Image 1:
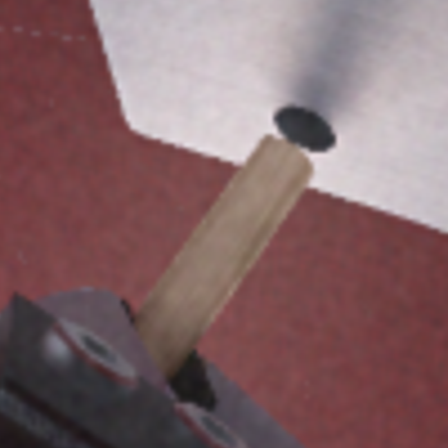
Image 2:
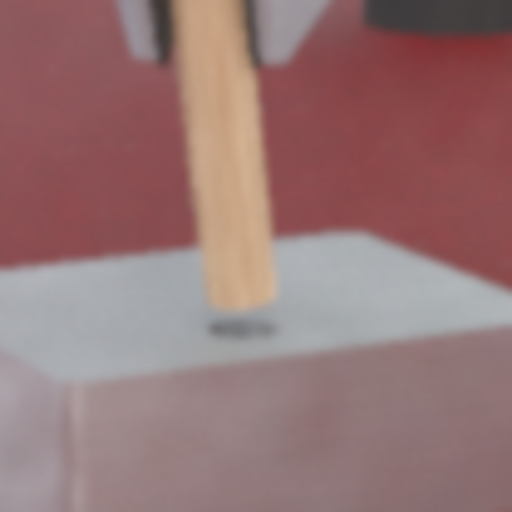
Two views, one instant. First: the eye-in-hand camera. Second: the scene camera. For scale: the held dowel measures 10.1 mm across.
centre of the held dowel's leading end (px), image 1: (287, 157)
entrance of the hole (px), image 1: (304, 129)
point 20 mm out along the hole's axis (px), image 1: (253, 227)
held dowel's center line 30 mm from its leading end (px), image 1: (181, 307)
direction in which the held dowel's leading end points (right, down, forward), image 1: [0.61, -0.78, 0.15]
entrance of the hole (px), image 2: (243, 329)
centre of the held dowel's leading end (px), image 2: (241, 295)
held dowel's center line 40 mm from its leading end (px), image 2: (211, 19)
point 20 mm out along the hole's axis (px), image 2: (242, 190)
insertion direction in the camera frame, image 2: [-0.02, 0.92, 0.39]
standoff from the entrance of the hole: 5 mm
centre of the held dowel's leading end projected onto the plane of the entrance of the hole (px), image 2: (241, 331)
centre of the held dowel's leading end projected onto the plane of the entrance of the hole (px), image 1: (300, 132)

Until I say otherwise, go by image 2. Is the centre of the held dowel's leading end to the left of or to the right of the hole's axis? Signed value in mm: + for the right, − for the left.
0

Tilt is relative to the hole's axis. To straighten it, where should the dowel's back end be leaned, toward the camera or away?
It should be leaned away from the camera.

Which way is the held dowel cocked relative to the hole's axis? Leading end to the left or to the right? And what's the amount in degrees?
right, 5.6°

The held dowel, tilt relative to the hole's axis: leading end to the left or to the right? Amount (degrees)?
right, 5.6°

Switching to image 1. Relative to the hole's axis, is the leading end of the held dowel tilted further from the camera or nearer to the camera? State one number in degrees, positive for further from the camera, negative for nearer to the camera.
-7.5

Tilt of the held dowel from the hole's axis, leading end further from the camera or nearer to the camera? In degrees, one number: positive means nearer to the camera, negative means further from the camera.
+7.5

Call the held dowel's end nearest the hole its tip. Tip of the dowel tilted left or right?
Right

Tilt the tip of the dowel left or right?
Left
